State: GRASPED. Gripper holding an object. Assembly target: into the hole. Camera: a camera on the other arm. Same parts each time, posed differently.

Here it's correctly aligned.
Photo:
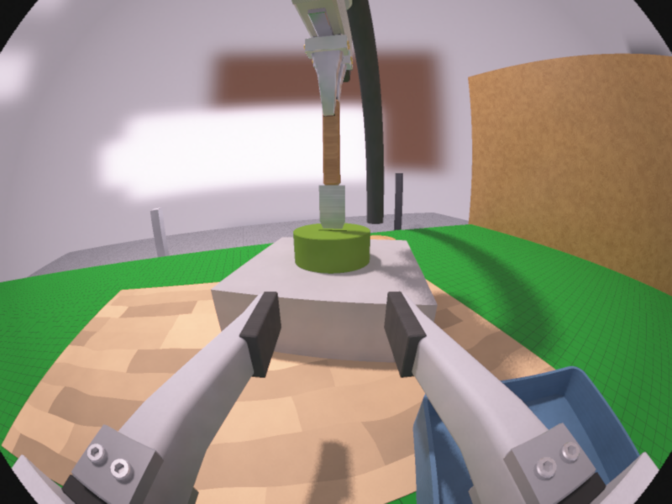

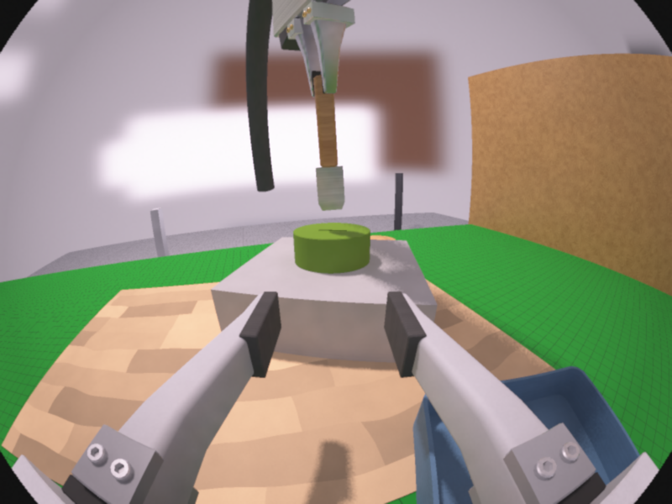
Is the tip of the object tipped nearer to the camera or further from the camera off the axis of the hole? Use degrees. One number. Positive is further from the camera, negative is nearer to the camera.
12.4
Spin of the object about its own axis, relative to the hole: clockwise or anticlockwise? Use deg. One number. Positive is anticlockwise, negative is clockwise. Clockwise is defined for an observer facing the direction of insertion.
11.0
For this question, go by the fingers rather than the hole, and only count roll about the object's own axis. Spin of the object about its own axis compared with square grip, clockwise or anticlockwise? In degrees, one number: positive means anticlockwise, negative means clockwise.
-27.4
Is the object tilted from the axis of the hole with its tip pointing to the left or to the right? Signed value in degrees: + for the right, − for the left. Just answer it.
2.9
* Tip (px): (332, 210)

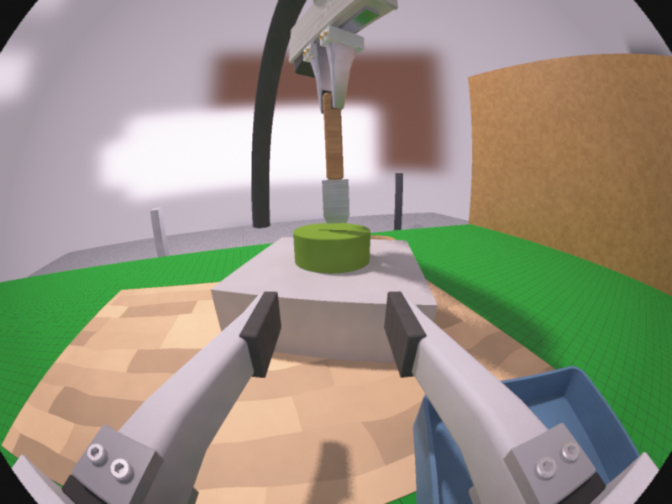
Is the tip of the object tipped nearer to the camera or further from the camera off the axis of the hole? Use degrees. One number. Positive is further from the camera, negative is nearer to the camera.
1.7
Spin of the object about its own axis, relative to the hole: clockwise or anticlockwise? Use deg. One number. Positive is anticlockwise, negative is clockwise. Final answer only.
14.2
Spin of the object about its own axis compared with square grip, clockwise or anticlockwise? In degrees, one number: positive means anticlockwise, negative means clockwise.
-25.7
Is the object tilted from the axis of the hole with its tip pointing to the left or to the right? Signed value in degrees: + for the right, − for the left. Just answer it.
1.7
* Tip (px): (336, 223)
